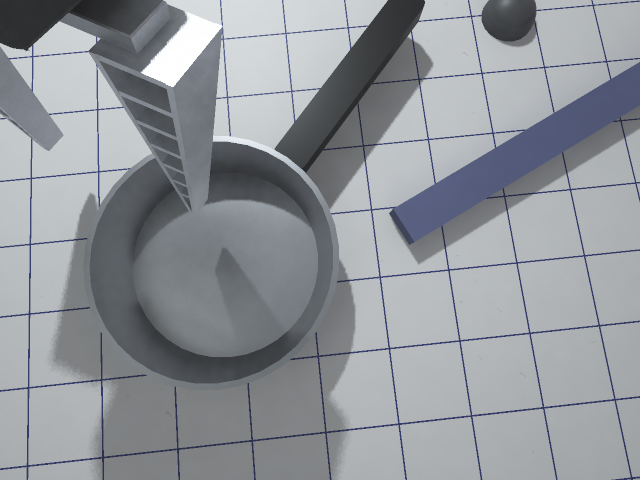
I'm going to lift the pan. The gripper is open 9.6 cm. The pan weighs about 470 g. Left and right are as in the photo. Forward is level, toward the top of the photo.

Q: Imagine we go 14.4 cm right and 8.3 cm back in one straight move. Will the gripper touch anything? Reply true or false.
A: true
